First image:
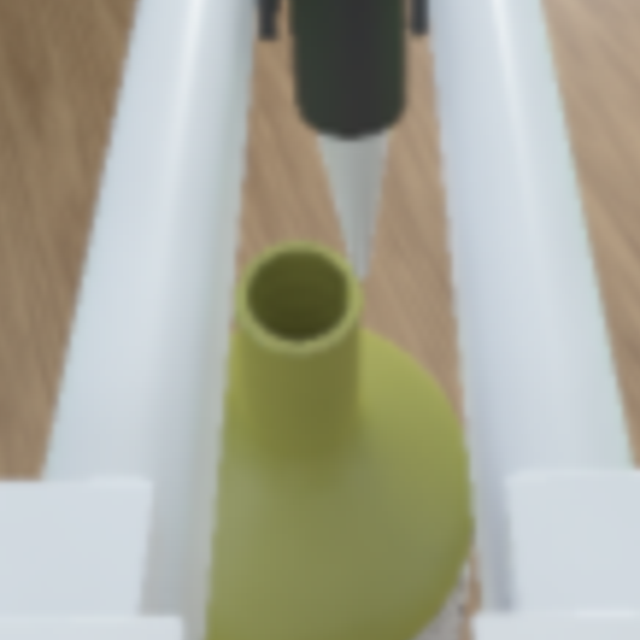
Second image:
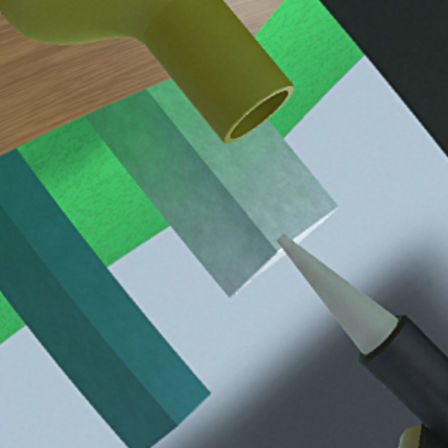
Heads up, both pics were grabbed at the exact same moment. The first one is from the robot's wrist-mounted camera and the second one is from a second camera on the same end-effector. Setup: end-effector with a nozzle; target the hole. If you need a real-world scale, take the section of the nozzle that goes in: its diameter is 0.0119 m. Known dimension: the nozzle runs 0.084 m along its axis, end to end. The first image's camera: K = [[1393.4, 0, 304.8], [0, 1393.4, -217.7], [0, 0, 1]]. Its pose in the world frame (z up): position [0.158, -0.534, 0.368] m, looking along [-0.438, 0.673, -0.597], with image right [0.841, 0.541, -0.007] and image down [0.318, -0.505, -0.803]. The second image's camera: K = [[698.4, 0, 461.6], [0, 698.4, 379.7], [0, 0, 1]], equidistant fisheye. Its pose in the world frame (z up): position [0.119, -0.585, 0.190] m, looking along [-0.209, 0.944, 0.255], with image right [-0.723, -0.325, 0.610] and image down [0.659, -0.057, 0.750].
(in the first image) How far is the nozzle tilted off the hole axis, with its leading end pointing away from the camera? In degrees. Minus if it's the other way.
-7.5
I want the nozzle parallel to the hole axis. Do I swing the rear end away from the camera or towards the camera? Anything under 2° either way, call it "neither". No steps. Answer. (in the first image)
Towards
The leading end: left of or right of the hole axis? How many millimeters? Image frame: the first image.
Right, 10.1 mm
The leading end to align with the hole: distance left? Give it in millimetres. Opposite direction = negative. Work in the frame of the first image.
+10.1
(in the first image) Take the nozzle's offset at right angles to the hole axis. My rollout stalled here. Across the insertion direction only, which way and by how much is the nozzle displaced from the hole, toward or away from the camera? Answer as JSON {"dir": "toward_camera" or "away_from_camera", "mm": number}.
{"dir": "toward_camera", "mm": 14.3}
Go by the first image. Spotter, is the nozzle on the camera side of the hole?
Yes
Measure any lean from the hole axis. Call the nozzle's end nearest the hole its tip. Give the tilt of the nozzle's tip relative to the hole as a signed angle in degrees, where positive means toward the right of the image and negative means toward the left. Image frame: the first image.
+3.0°
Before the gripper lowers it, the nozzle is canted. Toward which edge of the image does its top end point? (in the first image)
Left
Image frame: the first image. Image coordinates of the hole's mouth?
(298, 294)
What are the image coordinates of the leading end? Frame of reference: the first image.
(360, 272)
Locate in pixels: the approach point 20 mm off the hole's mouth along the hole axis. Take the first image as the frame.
(297, 224)
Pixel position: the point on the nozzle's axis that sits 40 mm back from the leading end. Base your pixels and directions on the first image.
(350, 72)
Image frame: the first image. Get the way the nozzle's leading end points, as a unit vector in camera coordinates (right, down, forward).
[0.06, 0.87, 0.49]
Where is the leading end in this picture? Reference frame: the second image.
(279, 236)
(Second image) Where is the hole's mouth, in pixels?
(259, 114)
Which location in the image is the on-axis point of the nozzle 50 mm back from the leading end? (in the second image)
(425, 380)
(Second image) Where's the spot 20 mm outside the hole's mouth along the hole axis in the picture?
(308, 175)
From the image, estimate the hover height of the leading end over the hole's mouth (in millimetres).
28.0 mm
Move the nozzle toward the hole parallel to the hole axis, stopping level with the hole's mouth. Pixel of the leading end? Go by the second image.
(206, 146)
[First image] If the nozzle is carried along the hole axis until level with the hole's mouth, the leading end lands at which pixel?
(358, 372)
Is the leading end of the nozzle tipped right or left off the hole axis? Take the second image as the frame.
Left
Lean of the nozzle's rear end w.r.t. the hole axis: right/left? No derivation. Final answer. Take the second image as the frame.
Right
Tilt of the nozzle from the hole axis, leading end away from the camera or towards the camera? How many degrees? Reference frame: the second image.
Towards, 5.9°
